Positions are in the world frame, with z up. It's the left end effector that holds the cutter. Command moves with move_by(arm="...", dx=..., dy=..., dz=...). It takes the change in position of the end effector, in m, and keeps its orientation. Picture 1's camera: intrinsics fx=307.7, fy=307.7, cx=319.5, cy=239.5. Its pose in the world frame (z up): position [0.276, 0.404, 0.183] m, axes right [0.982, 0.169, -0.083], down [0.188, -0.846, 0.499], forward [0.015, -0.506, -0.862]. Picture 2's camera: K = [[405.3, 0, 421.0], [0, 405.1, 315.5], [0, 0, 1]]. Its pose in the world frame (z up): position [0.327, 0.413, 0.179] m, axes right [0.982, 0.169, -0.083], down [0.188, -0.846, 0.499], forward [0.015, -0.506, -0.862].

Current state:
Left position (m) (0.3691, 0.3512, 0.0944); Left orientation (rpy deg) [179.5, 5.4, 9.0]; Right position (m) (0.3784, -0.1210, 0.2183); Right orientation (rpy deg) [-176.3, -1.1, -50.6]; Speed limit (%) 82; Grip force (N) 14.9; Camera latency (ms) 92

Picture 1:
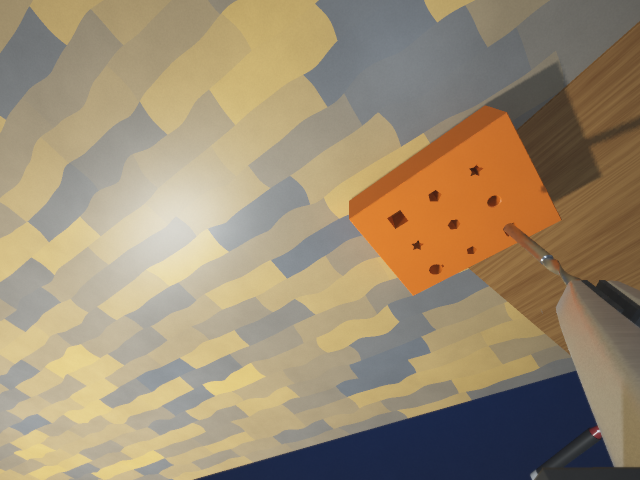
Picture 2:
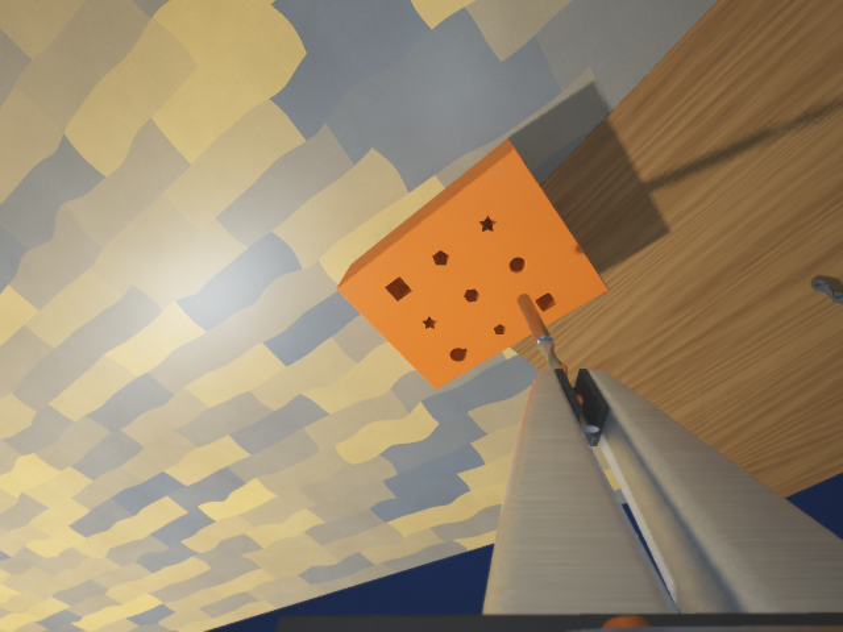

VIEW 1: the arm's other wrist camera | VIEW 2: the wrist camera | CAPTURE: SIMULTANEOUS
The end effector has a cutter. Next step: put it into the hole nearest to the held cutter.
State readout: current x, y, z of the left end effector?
(0.3691, 0.3512, 0.0944)
